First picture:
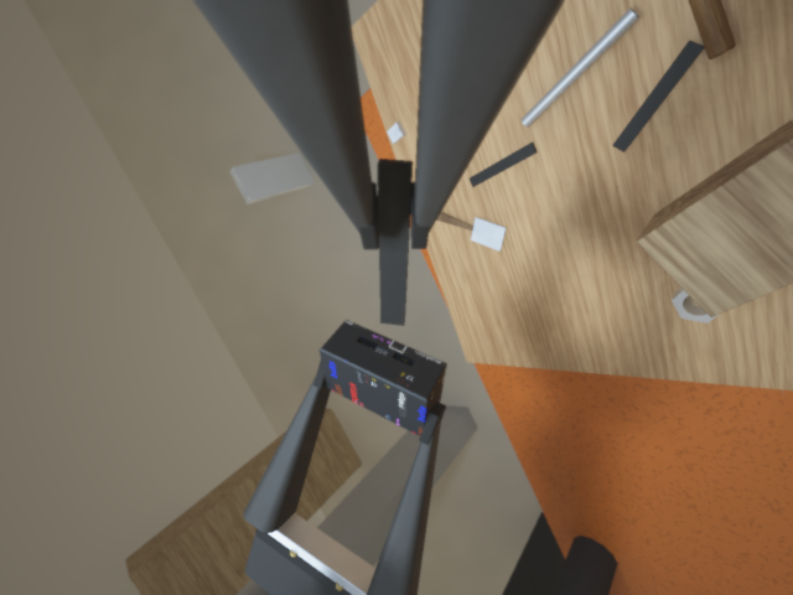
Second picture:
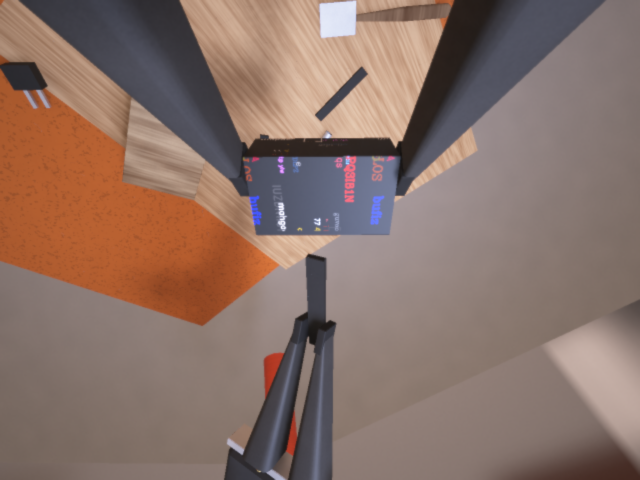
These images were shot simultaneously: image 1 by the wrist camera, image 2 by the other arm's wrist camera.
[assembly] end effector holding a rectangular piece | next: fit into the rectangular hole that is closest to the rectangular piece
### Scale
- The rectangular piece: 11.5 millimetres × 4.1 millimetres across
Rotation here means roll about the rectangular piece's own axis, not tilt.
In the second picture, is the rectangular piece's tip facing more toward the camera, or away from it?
toward

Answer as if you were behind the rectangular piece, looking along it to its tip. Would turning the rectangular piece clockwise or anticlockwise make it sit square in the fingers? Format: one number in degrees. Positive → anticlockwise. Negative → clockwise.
7.7
